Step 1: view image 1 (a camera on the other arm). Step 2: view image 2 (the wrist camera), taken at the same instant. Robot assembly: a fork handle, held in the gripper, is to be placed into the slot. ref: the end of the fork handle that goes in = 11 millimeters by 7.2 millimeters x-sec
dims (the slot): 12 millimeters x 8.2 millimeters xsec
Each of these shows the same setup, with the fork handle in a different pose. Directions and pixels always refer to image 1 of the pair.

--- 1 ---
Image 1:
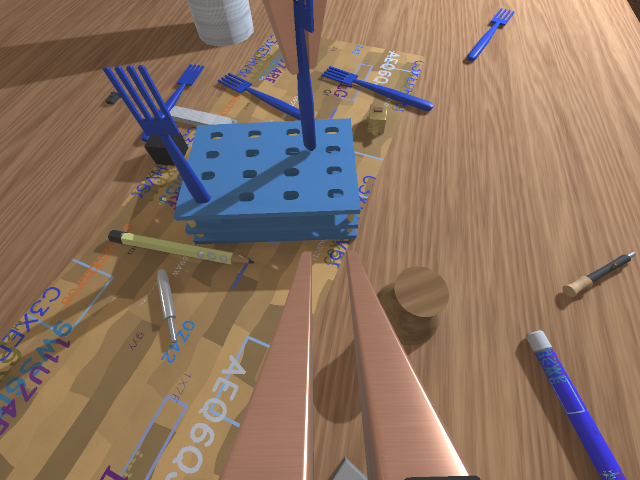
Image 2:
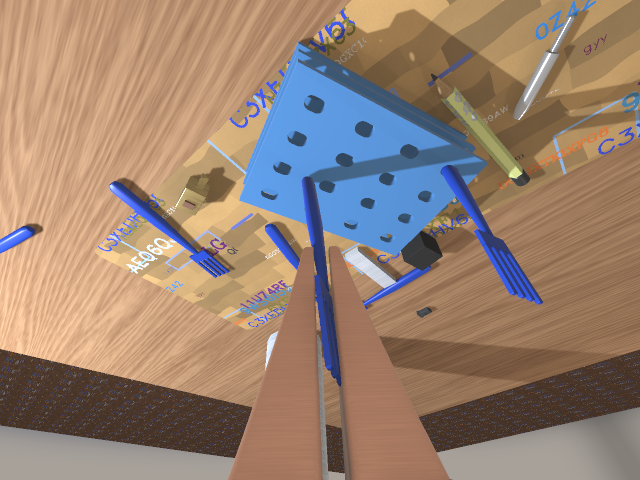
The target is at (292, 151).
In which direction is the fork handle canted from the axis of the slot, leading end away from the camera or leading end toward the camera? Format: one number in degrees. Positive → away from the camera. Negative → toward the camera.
+7.4

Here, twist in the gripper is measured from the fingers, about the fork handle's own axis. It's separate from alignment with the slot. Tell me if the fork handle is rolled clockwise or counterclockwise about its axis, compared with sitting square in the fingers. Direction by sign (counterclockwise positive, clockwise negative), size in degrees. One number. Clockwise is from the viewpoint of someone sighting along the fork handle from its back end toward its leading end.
+20.4

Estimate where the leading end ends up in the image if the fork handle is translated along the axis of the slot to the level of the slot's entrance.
(310, 150)

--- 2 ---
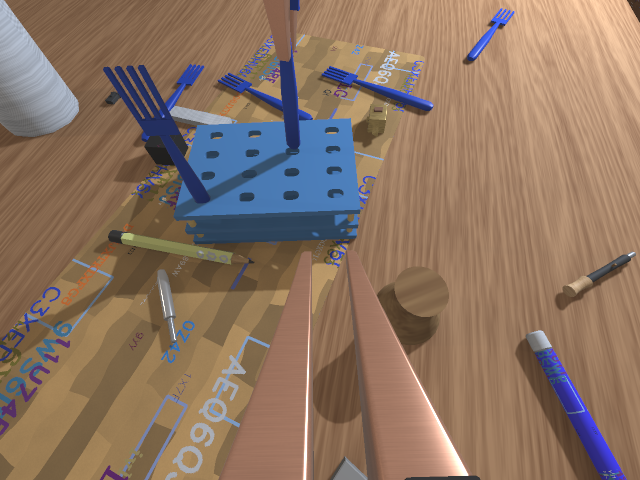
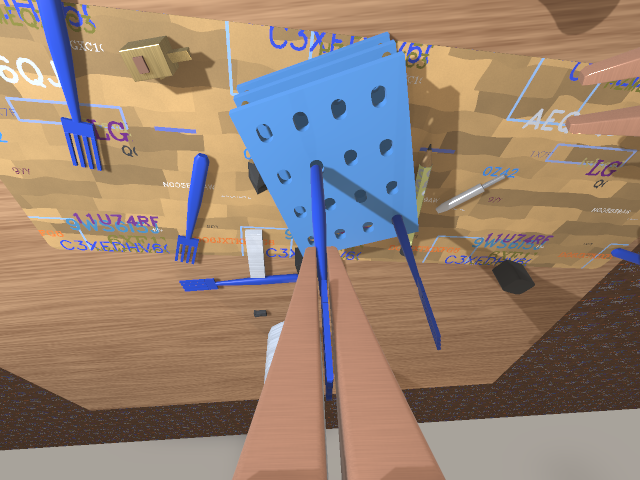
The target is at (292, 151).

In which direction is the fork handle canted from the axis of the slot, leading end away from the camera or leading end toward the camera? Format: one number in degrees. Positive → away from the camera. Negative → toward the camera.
-0.3

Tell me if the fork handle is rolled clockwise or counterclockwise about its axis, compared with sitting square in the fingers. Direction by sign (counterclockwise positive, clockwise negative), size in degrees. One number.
0.0

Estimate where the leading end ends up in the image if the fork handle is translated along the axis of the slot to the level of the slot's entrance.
(294, 150)

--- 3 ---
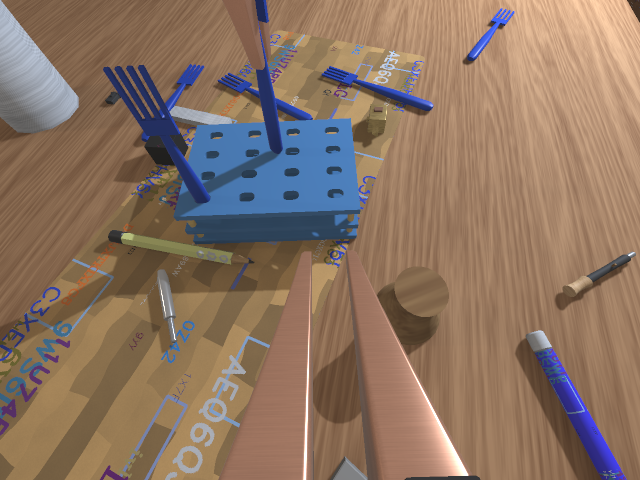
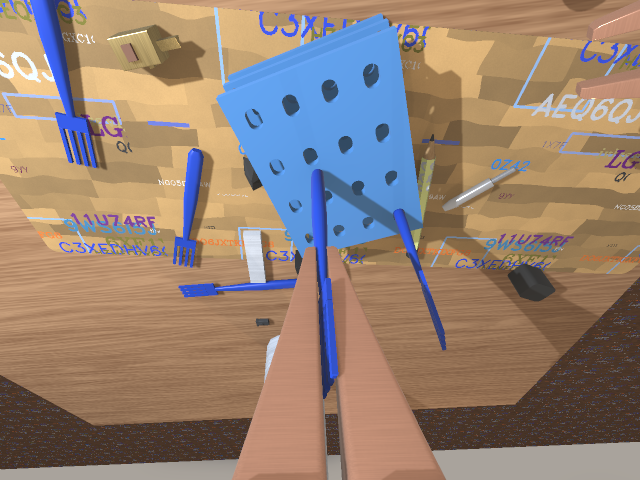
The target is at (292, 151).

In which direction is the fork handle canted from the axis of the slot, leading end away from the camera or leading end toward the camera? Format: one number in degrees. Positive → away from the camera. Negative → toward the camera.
+0.4

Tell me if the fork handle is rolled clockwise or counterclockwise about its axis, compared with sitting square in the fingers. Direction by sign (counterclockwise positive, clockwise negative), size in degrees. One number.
-11.5

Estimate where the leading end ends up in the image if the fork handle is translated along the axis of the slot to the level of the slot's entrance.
(277, 151)

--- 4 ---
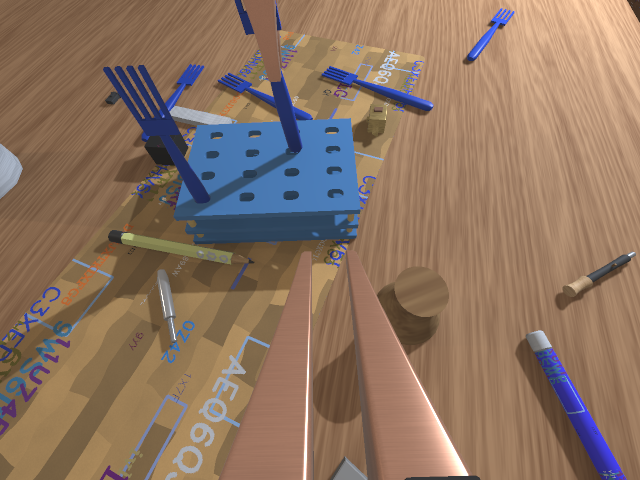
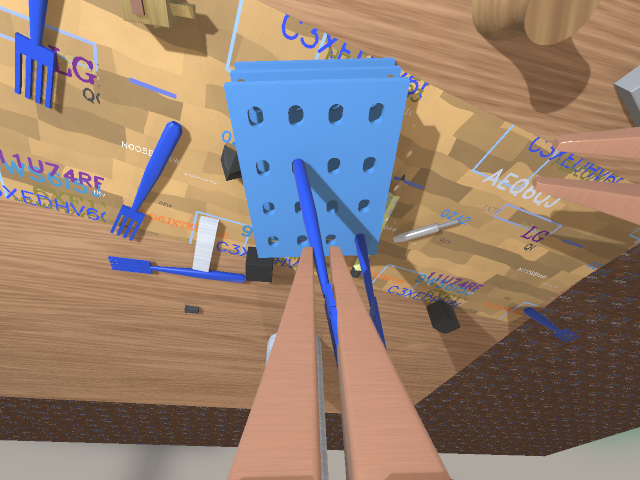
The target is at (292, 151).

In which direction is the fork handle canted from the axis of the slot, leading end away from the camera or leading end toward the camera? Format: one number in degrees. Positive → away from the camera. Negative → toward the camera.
+7.1

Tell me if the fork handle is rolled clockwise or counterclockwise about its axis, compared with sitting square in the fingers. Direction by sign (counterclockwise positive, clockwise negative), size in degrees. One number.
-0.3

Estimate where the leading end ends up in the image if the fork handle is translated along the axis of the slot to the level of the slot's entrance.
(296, 151)

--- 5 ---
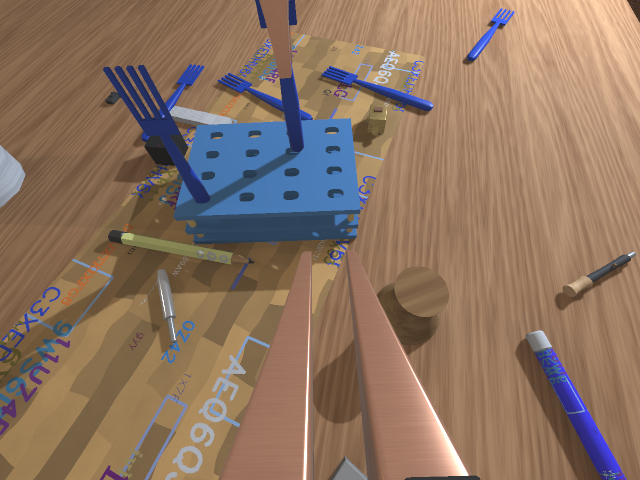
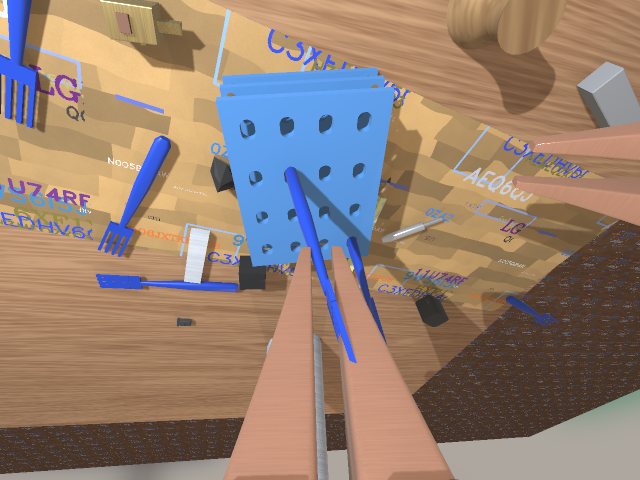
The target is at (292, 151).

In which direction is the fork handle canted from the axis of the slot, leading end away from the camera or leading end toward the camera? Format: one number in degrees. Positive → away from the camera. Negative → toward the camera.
+6.1

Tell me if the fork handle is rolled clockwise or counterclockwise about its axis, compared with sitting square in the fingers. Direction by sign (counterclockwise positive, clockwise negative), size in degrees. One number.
+4.7

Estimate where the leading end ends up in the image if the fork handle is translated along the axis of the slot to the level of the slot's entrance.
(297, 151)

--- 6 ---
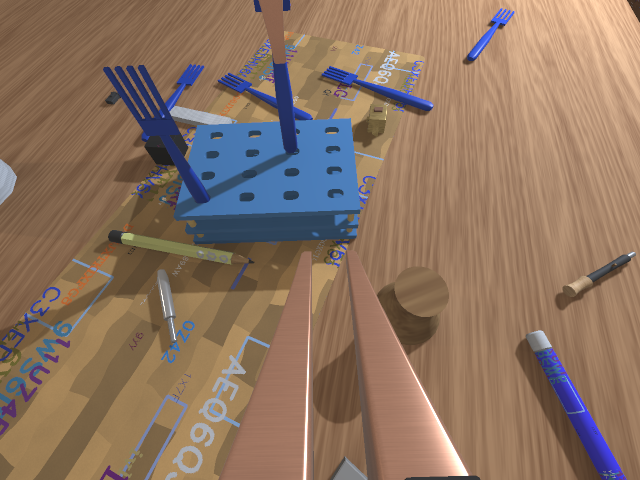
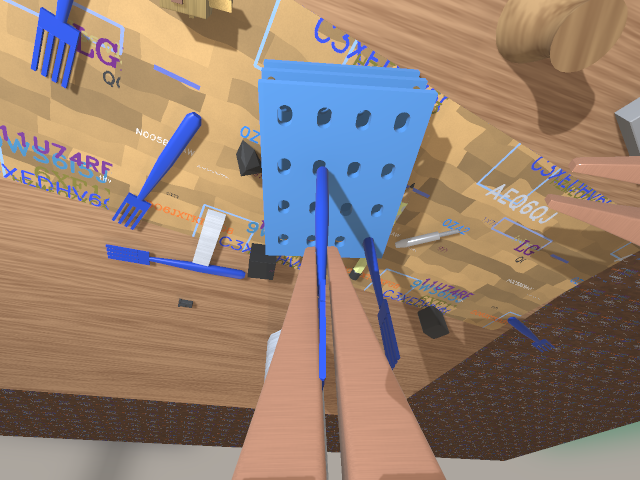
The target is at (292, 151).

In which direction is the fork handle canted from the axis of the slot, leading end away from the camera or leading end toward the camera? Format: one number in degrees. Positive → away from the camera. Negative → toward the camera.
-3.0

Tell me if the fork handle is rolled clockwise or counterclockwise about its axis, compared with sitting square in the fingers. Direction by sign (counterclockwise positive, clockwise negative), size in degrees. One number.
-4.1

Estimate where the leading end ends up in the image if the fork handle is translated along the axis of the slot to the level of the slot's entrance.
(291, 153)
